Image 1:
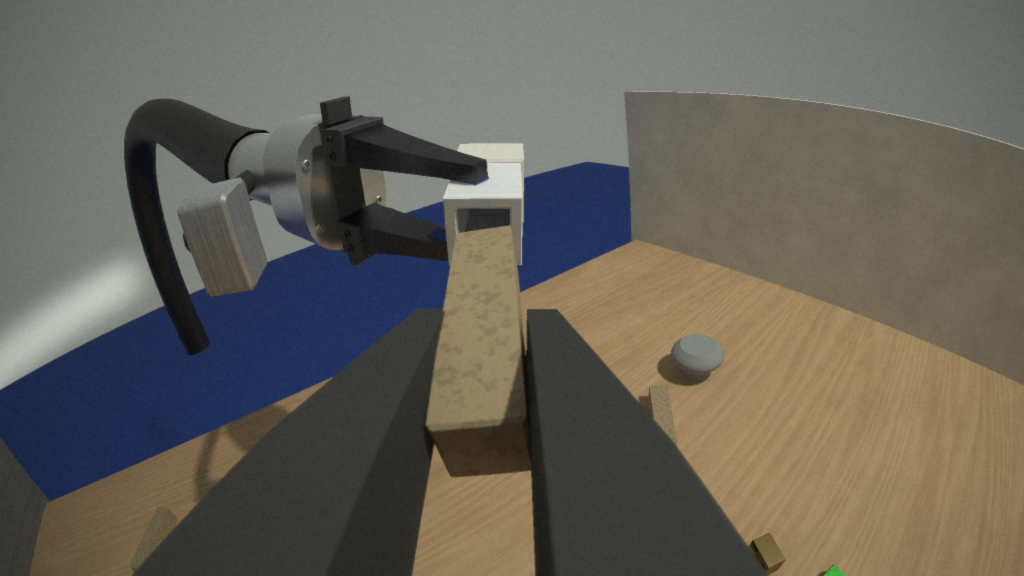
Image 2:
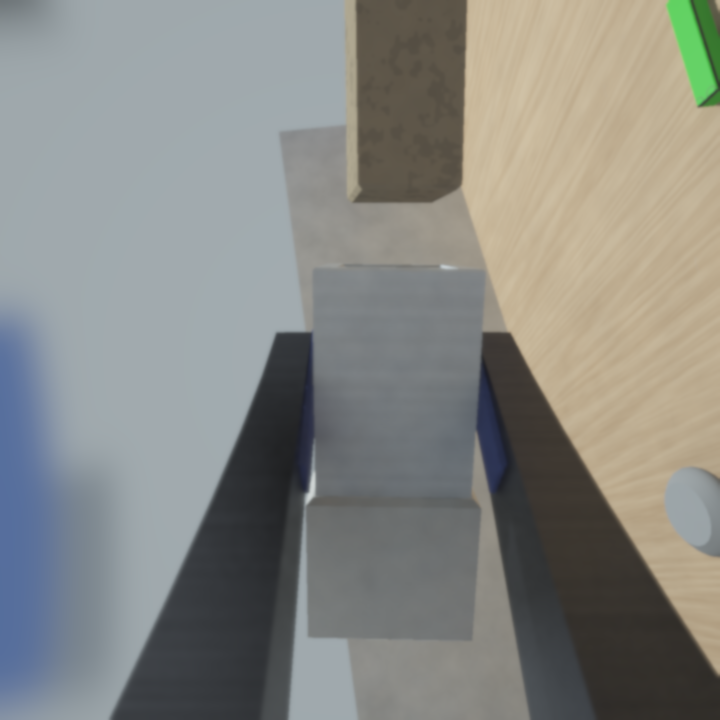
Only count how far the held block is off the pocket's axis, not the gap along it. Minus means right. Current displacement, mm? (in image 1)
-2 mm
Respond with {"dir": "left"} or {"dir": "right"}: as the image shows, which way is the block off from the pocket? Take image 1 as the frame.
{"dir": "right"}
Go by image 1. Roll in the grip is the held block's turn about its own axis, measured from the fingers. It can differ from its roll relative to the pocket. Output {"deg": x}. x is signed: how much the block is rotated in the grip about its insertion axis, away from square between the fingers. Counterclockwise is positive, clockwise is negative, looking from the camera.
{"deg": 8}
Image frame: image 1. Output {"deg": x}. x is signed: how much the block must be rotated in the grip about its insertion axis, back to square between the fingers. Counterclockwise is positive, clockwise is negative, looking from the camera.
{"deg": -8}
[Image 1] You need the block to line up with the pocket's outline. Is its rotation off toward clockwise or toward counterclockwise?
It's off toward counterclockwise.
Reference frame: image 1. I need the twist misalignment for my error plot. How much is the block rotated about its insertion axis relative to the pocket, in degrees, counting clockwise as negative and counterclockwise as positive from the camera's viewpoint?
8°
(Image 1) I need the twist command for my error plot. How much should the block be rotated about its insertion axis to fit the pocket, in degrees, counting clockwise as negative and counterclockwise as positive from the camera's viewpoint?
-8°
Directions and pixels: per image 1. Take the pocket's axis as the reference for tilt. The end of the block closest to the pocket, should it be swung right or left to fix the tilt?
It should be swung right.
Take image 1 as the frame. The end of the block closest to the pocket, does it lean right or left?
It leans left.
